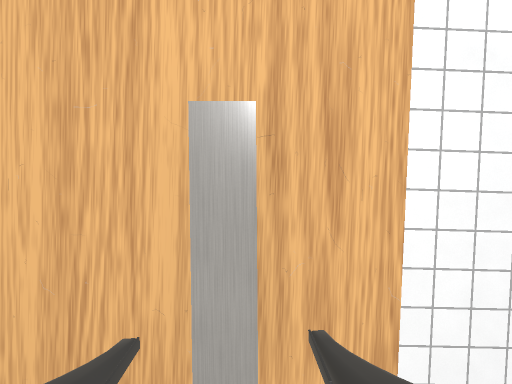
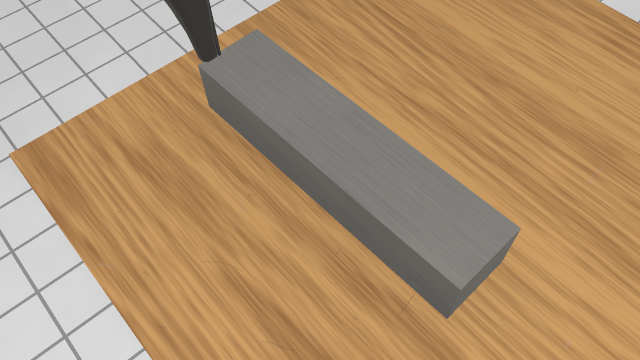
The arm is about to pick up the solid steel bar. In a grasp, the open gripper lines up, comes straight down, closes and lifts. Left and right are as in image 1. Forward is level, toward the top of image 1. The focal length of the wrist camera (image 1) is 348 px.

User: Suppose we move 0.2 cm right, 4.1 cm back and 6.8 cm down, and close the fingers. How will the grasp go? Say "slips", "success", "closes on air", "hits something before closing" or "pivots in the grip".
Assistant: pivots in the grip

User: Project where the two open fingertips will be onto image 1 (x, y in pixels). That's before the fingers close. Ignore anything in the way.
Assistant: [182, 358] and [290, 353]

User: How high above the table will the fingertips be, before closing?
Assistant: 1.3 cm
